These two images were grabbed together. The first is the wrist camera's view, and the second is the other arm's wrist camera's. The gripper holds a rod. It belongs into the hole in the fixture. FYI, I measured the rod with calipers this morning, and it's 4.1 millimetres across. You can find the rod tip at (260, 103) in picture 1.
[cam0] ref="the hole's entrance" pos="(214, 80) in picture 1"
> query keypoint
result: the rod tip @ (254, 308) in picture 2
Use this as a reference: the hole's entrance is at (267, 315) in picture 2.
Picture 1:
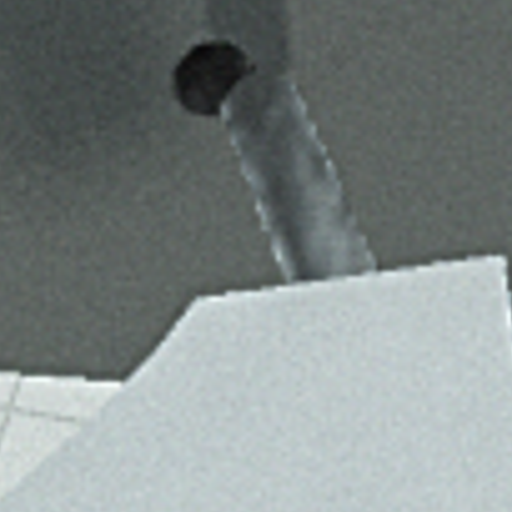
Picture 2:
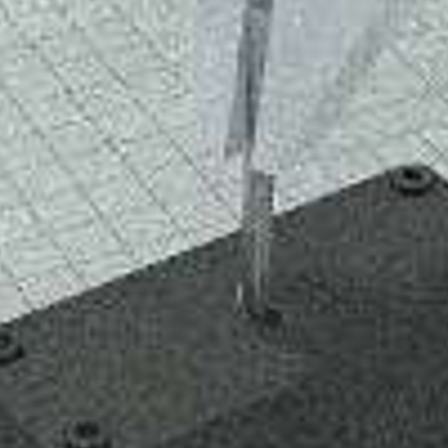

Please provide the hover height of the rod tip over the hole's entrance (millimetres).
2.1 mm
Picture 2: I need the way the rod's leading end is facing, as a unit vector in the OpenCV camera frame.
[-0.03, 0.85, 0.53]
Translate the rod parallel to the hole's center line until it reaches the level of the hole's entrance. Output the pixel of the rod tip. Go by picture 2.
(254, 320)
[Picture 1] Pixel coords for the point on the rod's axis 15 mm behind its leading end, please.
(317, 242)
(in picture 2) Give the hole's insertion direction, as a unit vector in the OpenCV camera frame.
[0.01, 0.86, 0.51]
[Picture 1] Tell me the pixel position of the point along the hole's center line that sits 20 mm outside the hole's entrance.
(286, 285)
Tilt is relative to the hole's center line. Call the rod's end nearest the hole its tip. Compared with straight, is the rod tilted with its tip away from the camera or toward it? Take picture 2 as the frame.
It's tilted with its tip away from the camera.
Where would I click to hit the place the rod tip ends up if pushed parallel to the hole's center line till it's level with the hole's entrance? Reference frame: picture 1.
(253, 84)
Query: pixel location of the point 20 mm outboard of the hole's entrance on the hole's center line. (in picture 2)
(266, 197)
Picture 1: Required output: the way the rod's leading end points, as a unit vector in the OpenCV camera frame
[-0.22, -0.58, 0.79]
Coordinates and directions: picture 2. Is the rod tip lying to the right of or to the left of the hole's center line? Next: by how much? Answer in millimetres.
left, 1.8 mm
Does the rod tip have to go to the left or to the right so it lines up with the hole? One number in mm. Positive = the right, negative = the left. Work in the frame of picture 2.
1.8
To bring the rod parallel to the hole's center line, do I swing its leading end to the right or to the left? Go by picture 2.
right
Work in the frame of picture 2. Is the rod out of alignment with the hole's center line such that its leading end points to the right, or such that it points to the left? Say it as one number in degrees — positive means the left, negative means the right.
2
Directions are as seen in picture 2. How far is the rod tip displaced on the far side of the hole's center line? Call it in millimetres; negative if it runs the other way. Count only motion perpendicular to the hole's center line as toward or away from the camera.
-1.3
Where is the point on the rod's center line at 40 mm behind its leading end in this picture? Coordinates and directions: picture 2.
(263, 67)
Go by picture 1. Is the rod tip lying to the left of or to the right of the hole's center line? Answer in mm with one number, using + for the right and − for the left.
1.9
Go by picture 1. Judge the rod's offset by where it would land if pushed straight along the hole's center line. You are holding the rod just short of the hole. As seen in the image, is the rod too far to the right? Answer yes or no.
Yes
